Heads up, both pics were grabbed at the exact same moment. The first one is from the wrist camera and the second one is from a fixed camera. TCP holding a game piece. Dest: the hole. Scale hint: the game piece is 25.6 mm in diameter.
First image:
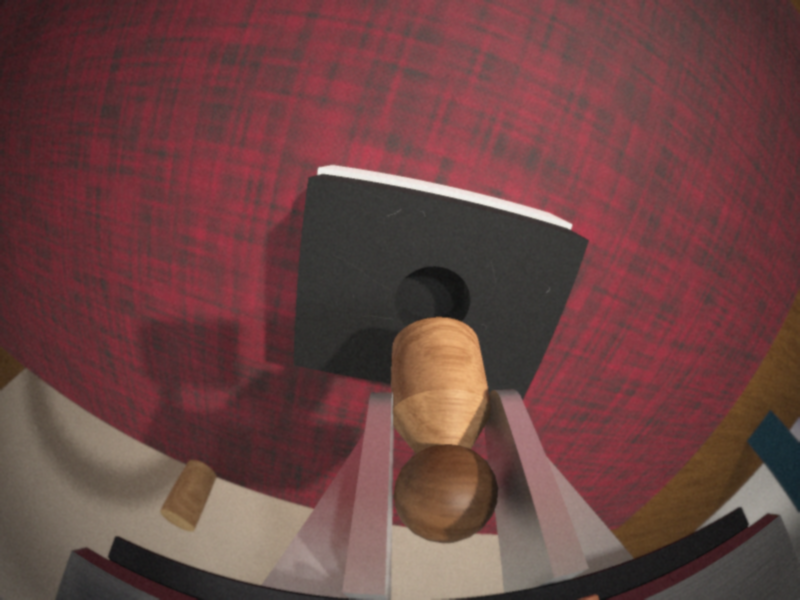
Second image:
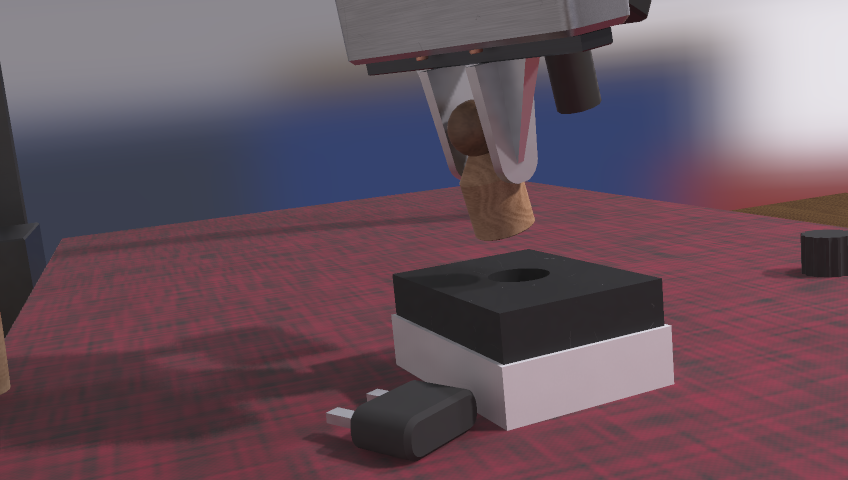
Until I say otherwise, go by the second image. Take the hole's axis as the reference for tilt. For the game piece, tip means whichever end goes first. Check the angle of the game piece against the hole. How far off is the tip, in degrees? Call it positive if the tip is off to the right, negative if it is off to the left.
+11°
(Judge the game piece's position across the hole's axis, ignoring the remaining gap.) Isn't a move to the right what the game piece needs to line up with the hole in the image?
Yes
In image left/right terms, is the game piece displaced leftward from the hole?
Yes
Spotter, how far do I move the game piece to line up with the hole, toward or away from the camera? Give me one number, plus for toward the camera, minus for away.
-3.2 mm
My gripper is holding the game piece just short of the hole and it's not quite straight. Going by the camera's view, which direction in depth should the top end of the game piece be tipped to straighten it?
Away from the camera
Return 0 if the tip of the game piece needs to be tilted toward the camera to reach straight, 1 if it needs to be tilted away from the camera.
0
